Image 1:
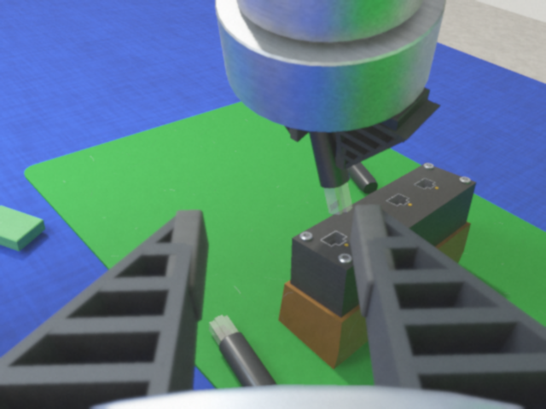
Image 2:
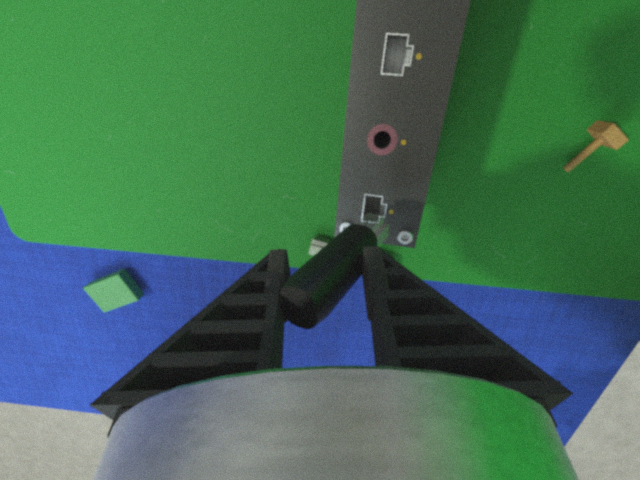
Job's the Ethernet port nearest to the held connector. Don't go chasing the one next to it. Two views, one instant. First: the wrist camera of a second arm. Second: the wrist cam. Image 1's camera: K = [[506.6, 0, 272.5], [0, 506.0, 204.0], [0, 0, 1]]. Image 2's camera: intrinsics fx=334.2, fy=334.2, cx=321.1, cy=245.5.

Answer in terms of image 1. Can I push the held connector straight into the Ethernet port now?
No. Swing the held connector's tail end 16° to the right and 8° nearer to the camera, pivoting on its tip. Roll it 6° clockwise, as seen from its tail end. Shift the held connector 2.3 mm to the left and 1.8 mm further from the camera. Then guide it straight in.
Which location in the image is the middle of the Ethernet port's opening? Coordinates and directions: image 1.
[333, 238]
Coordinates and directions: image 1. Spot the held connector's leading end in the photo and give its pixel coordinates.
[340, 209]
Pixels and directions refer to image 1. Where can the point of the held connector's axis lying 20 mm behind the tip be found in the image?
[333, 173]
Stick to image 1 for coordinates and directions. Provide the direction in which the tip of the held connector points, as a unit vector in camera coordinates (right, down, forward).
[0.23, 0.91, 0.34]
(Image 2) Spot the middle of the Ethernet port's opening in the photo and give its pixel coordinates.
[371, 209]
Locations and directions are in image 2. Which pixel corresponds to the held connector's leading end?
[375, 227]
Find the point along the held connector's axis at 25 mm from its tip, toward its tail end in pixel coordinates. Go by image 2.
[348, 255]
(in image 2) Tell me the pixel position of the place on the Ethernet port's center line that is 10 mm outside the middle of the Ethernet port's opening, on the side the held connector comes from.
[370, 217]
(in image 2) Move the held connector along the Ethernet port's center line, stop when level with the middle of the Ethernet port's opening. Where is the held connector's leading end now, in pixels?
[378, 210]
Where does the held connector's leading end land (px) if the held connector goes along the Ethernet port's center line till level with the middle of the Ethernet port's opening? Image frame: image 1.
[337, 240]
